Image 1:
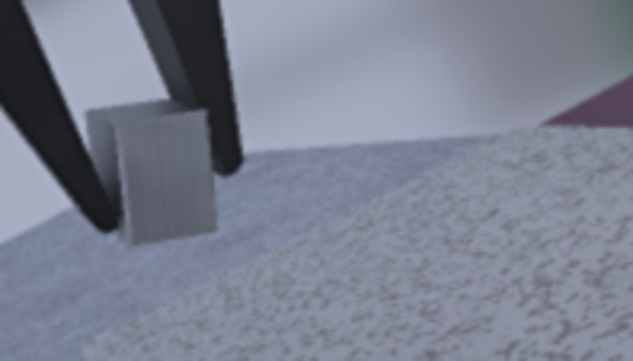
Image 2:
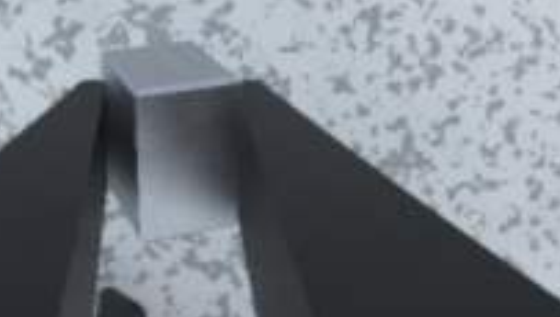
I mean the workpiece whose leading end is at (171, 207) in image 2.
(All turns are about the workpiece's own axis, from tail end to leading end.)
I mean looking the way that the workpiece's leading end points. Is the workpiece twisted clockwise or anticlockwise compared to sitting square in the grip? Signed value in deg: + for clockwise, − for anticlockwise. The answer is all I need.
-17
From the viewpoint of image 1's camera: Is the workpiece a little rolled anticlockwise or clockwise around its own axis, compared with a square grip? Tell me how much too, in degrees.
17° clockwise
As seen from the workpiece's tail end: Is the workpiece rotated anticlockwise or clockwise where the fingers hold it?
anticlockwise
